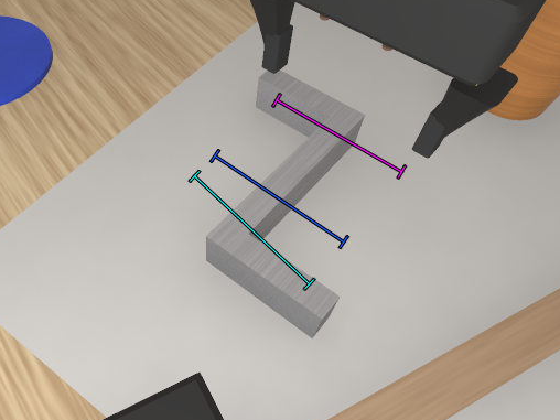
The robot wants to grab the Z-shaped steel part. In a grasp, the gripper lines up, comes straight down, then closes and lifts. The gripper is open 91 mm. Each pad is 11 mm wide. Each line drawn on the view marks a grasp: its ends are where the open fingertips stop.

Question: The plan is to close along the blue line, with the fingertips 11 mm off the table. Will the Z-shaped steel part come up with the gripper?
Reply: Yes
